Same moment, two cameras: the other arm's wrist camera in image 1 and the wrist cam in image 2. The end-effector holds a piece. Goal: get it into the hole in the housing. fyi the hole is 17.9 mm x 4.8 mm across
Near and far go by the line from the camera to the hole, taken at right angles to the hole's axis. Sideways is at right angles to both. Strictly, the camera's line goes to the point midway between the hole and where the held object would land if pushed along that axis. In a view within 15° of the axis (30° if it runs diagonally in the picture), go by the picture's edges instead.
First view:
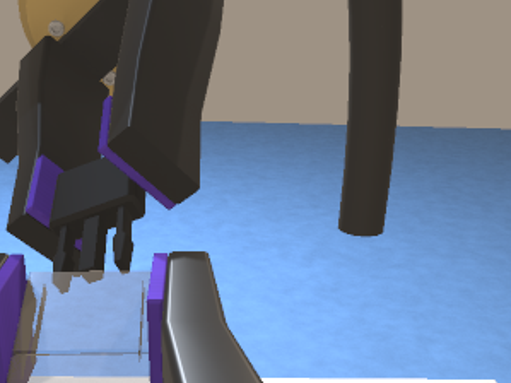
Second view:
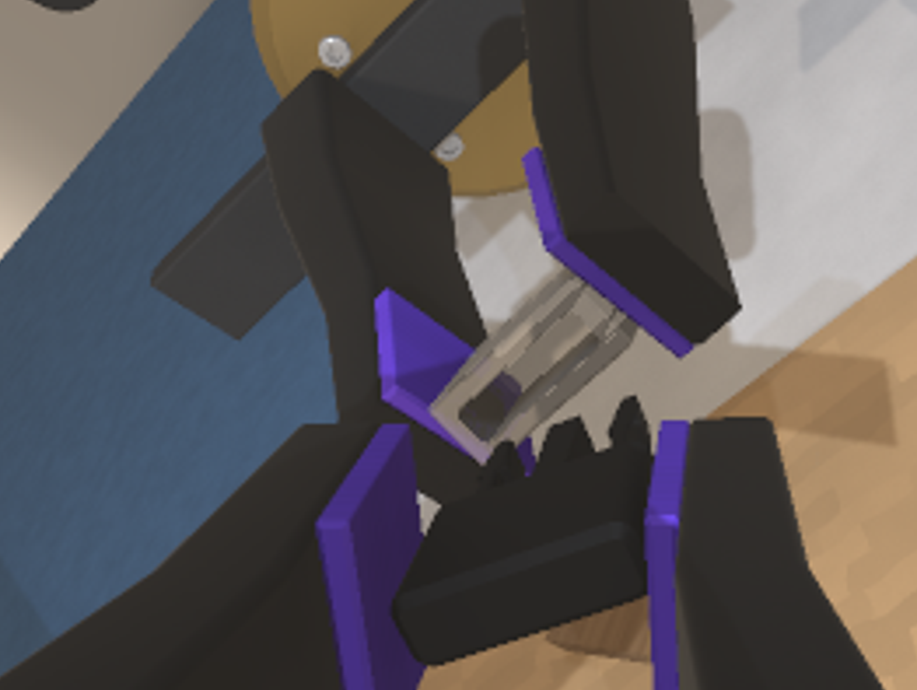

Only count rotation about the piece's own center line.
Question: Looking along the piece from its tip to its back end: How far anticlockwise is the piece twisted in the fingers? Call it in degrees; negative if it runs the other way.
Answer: -19.5
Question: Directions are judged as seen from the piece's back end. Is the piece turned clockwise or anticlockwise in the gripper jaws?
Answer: Anticlockwise
